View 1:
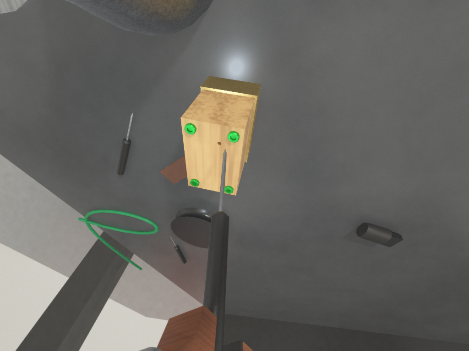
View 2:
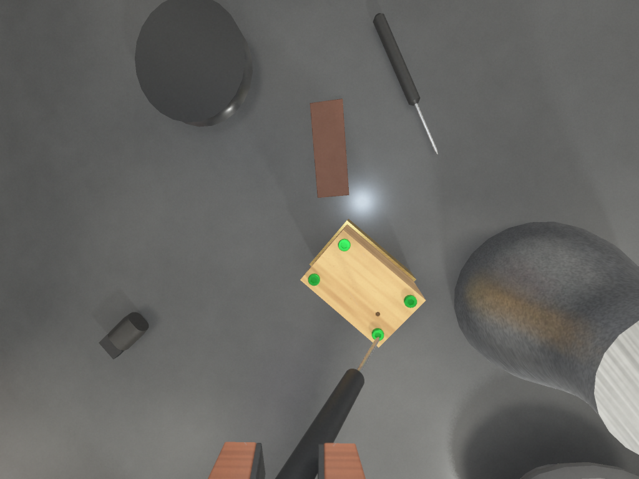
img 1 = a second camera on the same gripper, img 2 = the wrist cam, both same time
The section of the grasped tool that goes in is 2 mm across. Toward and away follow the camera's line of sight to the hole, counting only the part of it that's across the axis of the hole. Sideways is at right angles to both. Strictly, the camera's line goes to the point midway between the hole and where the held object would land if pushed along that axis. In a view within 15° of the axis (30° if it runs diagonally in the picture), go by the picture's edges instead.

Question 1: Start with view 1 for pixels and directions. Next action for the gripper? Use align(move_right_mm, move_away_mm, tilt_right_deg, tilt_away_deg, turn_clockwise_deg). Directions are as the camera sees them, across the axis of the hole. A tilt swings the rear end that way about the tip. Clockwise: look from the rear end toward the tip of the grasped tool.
align(-4.1, 6.5, -14, -10, 0)
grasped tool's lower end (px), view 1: (225, 149)
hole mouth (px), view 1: (219, 143)
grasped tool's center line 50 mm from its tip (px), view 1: (218, 246)
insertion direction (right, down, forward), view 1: [0.20, -0.68, 0.70]
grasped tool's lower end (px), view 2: (378, 337)
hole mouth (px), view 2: (377, 314)
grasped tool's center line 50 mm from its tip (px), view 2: (342, 398)
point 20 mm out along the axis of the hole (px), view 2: (380, 331)
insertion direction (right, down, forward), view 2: [0.15, -0.13, 0.98]
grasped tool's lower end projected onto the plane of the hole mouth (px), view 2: (377, 328)
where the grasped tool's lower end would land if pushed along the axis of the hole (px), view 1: (229, 138)
